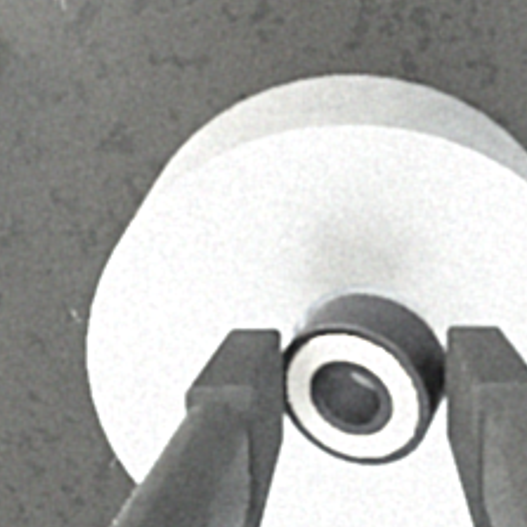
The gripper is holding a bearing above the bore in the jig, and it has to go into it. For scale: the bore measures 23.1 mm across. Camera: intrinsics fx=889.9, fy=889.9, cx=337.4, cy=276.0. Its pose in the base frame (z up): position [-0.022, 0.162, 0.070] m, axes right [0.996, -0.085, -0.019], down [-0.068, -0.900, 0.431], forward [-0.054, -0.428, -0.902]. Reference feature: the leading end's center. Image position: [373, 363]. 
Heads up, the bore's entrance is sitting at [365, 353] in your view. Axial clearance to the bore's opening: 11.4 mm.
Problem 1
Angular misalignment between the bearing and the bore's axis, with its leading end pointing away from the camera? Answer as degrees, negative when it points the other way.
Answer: -0.5
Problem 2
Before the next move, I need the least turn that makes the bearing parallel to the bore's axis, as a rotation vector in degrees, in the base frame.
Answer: [0, 20, 0]
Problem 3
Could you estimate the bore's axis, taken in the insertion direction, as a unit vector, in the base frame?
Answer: [0.00, 0.00, -1.00]
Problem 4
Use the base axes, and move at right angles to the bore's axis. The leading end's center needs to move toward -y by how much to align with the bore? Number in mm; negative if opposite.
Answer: +5
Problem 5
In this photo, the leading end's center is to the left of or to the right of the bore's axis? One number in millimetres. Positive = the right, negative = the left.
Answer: +1
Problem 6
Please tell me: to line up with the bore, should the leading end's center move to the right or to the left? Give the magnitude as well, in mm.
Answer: left, 1 mm
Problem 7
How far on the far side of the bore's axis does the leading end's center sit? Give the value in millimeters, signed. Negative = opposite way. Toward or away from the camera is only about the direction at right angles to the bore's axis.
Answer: -5
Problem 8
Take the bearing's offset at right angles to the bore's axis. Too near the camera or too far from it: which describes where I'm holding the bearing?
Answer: Too near the camera.
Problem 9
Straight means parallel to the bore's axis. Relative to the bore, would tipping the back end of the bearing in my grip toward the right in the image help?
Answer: Yes
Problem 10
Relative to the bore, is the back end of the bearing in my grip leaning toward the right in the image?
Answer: No
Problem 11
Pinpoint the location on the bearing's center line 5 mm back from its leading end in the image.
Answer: [361, 381]
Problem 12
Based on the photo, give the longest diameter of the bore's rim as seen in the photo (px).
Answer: 144 px
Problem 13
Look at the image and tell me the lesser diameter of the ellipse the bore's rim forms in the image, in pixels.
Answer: 124 px
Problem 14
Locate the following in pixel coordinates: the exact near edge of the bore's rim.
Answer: [364, 289]
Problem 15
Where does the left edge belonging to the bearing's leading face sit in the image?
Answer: [301, 351]
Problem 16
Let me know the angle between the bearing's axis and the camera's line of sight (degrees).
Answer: 36.9 deg
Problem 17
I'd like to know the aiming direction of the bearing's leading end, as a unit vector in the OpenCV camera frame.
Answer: [0.36, -0.42, 0.83]
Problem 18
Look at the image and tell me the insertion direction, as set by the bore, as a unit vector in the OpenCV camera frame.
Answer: [0.02, -0.43, 0.90]
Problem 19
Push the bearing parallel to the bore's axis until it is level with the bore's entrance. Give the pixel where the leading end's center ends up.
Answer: [372, 325]
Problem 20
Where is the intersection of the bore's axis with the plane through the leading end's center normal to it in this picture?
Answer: [366, 393]
